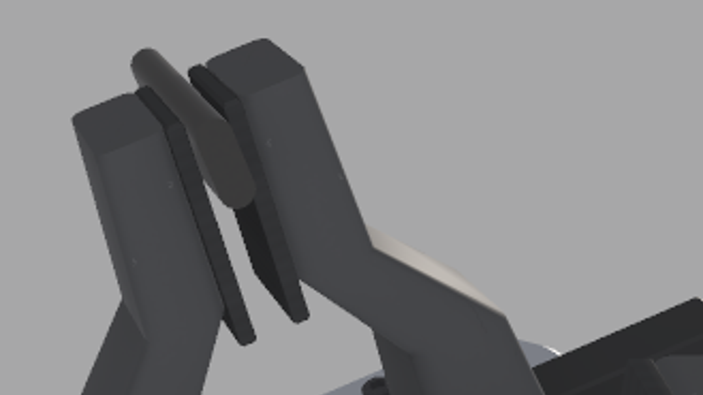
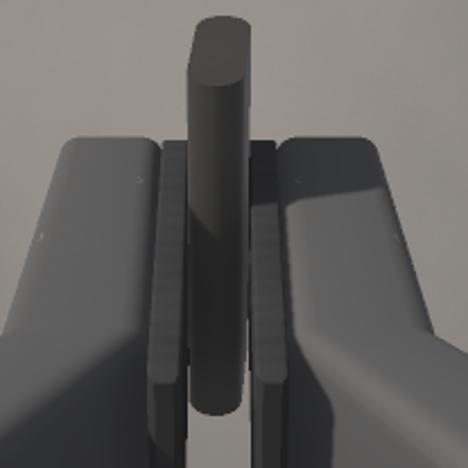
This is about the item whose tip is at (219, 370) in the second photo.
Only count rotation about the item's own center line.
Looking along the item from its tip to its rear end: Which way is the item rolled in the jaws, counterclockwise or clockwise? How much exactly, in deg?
Counterclockwise, 4.5°
